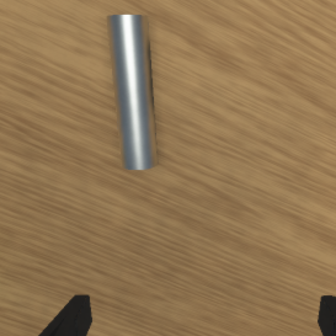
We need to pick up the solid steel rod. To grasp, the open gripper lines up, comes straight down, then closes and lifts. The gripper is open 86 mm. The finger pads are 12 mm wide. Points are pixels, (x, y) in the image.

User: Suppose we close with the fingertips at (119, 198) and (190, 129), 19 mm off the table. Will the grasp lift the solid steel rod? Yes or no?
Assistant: No
